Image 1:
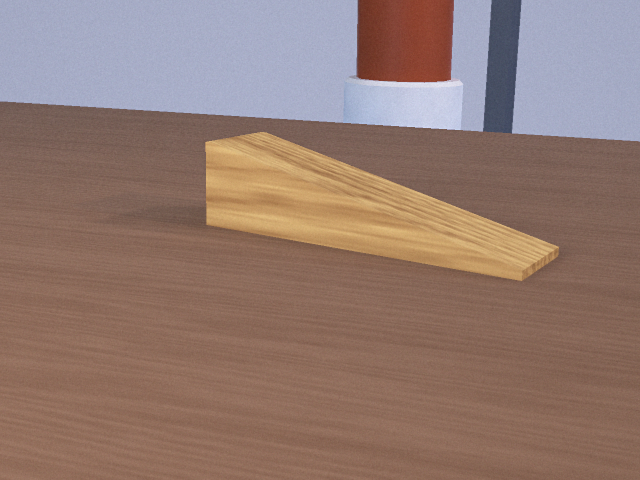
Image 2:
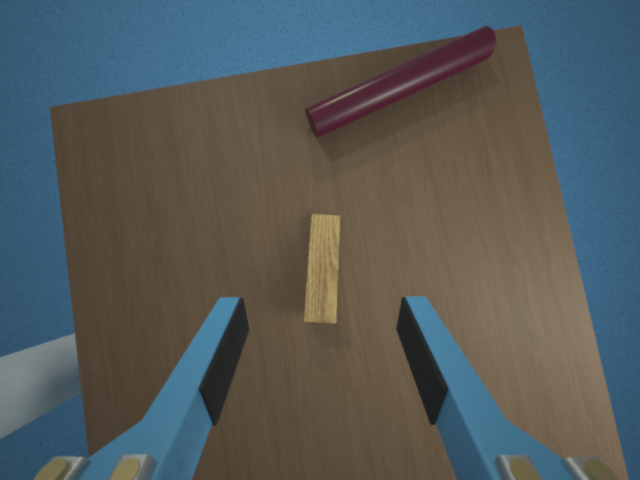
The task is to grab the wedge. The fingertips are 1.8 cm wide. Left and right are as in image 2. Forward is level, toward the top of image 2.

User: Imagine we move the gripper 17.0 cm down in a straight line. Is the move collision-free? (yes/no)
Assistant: no
